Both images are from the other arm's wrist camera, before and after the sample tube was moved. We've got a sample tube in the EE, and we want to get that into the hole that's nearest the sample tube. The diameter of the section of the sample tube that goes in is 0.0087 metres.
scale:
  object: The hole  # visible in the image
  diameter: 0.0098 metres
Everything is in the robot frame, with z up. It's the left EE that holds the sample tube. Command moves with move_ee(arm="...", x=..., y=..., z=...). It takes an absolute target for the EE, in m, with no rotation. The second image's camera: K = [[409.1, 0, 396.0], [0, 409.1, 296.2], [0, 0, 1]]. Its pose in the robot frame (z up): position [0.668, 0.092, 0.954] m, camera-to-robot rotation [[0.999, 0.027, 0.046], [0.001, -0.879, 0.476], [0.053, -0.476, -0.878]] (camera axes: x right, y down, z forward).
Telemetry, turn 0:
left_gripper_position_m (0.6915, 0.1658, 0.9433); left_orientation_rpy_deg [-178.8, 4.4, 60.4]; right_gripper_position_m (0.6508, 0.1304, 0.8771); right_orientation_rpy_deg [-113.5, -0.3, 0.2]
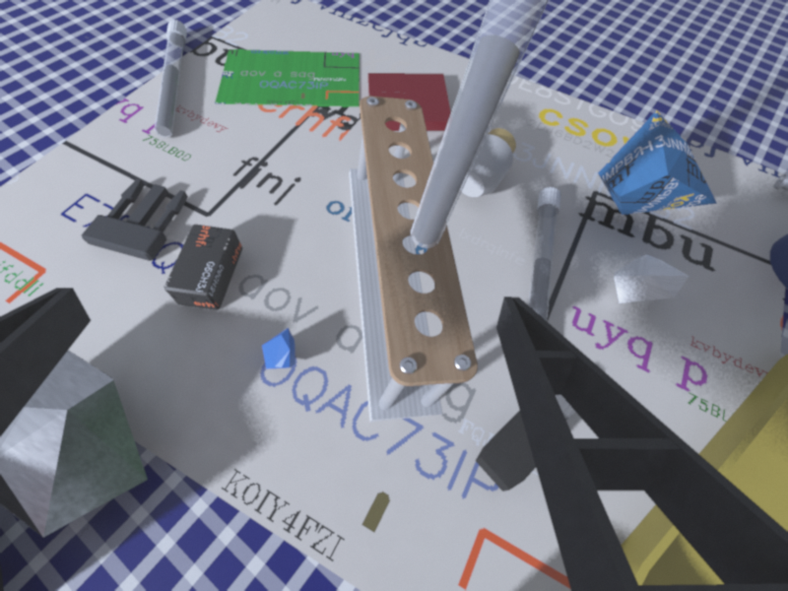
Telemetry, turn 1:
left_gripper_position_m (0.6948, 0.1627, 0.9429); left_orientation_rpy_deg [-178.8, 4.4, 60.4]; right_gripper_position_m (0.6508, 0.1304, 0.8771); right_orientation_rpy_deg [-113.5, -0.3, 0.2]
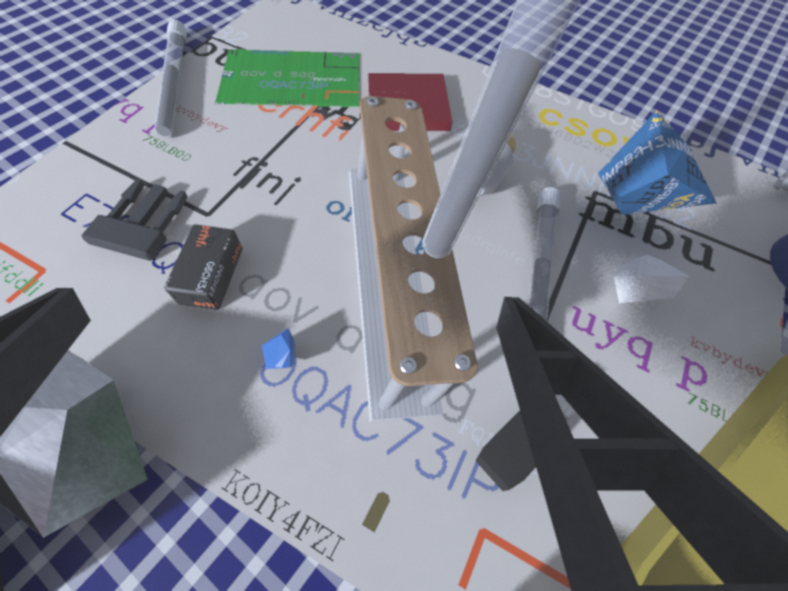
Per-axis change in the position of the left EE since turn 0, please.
(0.0033, -0.0031, -0.0004)

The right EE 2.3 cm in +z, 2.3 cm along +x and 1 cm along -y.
move_ee(arm="right", x=0.6738, y=0.1204, z=0.9001)
